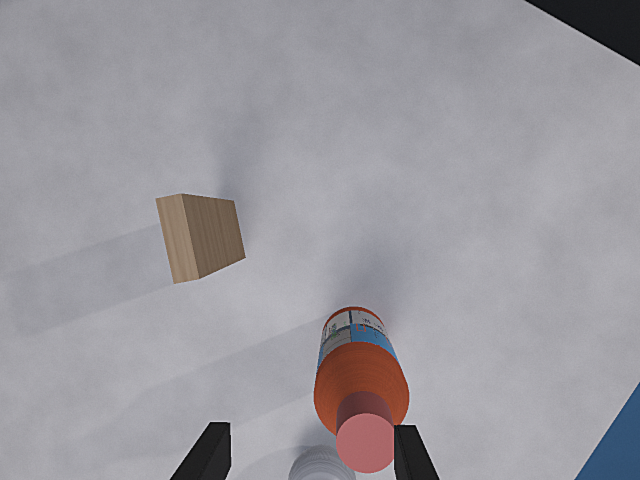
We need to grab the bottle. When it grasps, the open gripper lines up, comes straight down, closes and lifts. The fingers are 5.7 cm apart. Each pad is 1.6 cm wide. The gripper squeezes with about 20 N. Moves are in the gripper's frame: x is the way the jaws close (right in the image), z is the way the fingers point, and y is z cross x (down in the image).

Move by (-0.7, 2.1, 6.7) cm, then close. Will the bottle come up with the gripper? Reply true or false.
false
